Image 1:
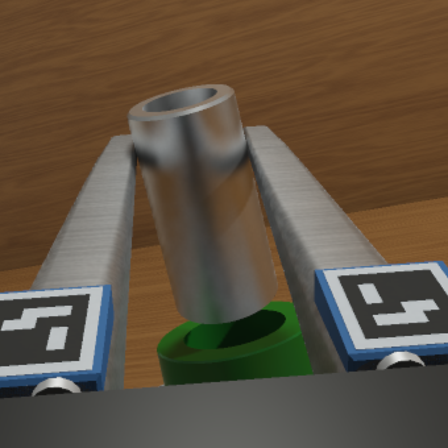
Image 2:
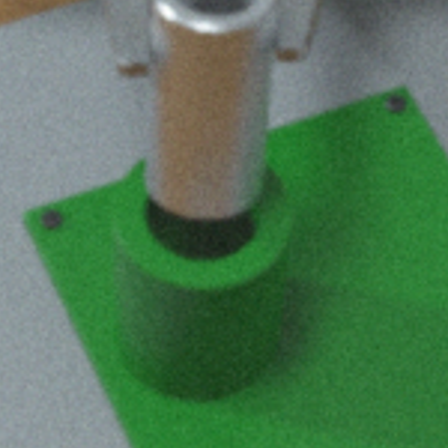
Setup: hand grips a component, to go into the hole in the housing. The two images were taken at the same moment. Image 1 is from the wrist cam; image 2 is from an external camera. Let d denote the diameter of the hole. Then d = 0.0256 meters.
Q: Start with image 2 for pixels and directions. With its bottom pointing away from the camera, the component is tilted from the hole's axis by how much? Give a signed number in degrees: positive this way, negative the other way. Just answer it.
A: -15

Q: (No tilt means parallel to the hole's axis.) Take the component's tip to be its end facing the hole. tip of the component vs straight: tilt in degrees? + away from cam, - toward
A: -15°

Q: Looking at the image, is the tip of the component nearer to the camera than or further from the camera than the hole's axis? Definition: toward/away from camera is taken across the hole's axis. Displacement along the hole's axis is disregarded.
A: further

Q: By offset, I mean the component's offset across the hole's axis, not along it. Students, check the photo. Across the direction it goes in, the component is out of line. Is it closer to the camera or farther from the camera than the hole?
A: Farther
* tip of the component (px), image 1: (226, 293)
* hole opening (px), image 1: (234, 328)
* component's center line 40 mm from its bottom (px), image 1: (189, 138)
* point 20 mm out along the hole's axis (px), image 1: (215, 247)
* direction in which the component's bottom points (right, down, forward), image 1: [0.23, 0.96, 0.18]
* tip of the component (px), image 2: (204, 179)
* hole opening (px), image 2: (202, 212)
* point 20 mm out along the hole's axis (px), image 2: (206, 158)
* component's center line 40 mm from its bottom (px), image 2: (213, 28)
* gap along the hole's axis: 9.1 mm
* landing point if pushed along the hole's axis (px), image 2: (202, 204)
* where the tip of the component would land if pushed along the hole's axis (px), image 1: (235, 330)
